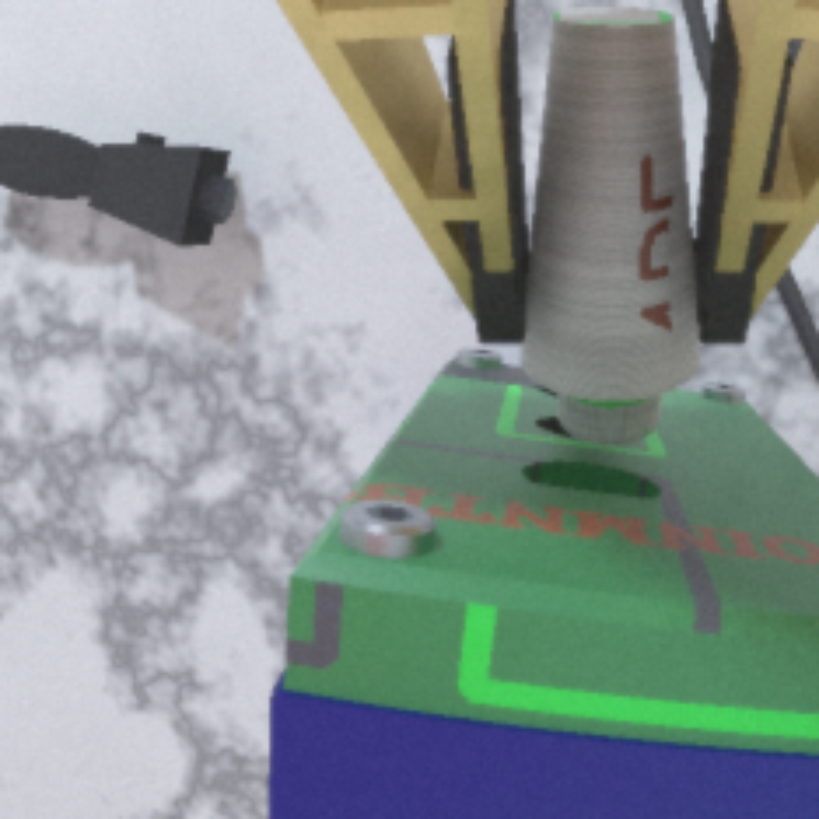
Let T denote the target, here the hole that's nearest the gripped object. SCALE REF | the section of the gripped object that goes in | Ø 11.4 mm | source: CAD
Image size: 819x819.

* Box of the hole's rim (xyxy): [535, 416, 636, 442]
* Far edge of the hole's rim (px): [587, 419]
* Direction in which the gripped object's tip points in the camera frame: [0.00, 0.86, 0.52]

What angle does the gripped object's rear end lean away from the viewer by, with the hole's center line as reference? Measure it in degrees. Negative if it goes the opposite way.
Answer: -21

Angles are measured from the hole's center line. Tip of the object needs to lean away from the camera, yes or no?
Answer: No
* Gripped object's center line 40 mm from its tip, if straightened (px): [664, 60]
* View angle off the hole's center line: 78 deg
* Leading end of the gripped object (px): [609, 418]
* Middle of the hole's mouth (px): [585, 429]

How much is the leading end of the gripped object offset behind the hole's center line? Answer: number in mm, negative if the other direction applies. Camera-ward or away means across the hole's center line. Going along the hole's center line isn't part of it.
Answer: -2.9
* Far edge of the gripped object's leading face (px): [610, 394]
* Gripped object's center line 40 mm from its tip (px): [613, 58]
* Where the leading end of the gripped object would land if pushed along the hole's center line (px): [606, 438]

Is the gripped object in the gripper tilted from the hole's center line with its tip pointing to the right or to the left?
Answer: Right
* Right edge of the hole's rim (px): [636, 437]
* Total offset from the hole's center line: 3.8 mm
